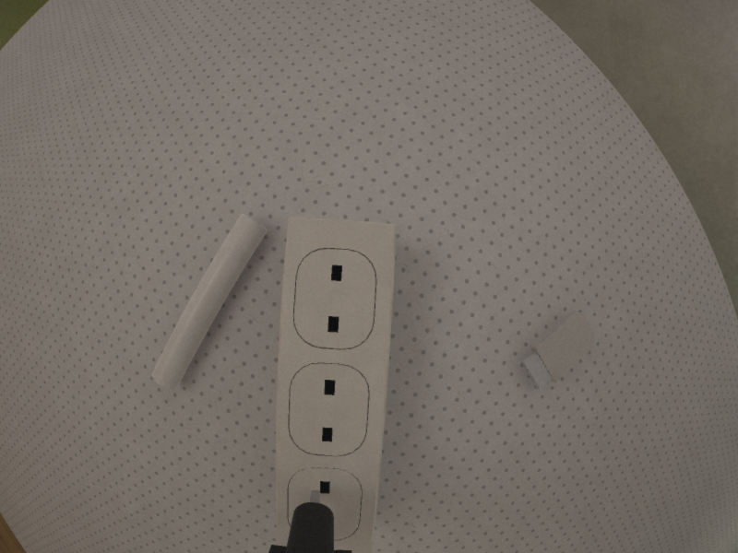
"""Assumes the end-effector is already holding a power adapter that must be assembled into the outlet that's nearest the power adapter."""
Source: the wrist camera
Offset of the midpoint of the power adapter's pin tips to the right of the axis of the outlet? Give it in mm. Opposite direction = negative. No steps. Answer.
-4

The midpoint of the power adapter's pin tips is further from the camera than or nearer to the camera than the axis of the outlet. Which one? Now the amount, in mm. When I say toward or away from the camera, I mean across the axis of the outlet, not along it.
Further, 2 mm

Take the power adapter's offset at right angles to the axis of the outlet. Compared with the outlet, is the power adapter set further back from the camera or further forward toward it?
Further back

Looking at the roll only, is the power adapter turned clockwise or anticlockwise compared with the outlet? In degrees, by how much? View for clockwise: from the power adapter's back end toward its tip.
0°

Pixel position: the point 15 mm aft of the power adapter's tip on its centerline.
(313, 532)

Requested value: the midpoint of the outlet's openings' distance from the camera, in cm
17.8 cm

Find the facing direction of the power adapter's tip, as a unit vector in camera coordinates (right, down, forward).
[-0.06, 0.08, 1.00]

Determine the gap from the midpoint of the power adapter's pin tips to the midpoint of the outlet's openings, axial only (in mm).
5 mm

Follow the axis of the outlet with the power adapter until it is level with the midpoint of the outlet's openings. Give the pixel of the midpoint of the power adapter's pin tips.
(315, 509)

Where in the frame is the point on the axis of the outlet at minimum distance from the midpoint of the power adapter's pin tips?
(323, 511)

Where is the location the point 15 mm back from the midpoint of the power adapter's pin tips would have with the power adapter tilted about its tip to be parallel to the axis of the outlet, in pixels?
(313, 532)
